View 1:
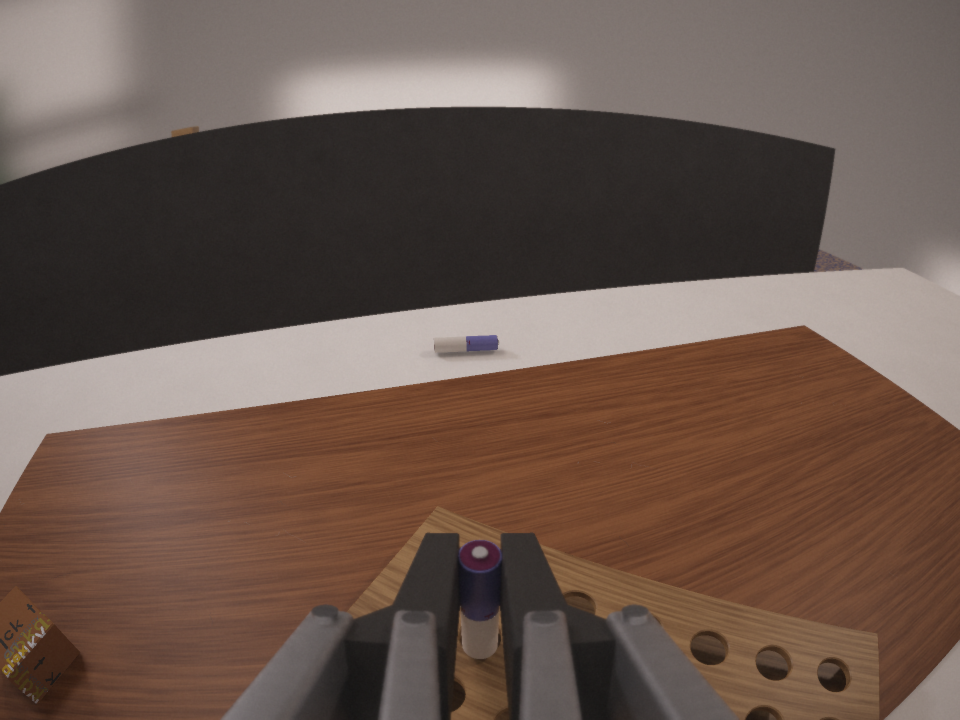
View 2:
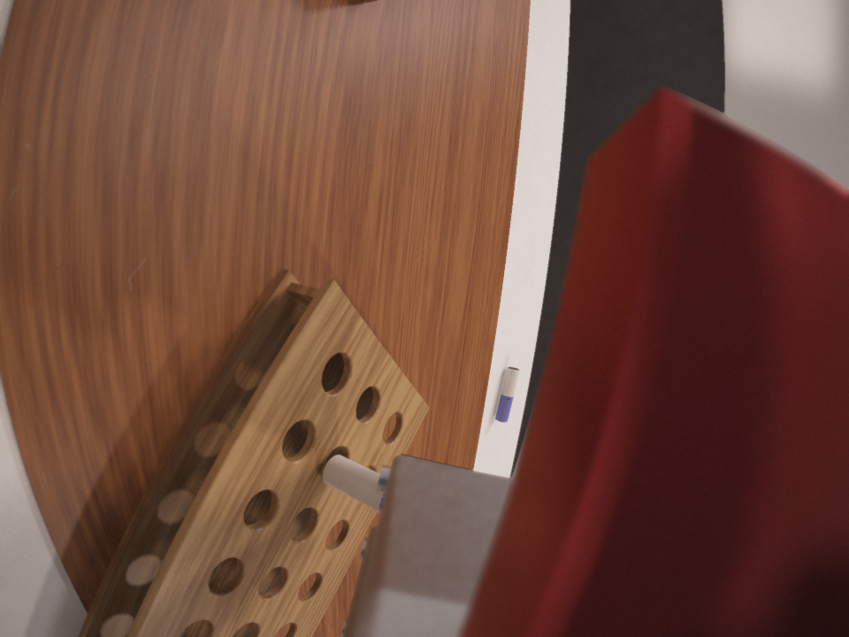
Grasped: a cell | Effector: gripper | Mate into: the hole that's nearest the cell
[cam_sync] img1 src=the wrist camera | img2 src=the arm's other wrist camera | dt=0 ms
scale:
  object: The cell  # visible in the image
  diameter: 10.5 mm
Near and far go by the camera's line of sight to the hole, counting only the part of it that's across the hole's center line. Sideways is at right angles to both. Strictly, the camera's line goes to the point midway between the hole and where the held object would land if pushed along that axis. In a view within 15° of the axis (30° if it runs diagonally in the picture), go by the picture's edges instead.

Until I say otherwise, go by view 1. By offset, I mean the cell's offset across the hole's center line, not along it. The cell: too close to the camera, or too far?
Too close
